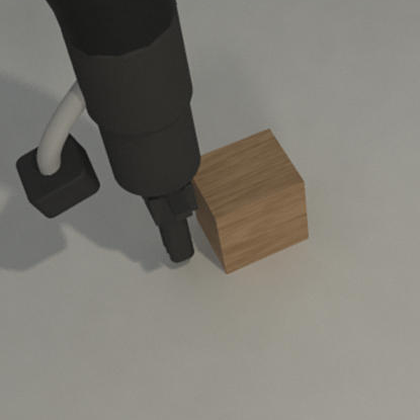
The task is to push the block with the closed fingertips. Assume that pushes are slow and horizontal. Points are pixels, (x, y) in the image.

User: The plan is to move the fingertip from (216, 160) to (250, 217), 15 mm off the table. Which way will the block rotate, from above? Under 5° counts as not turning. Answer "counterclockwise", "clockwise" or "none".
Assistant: none
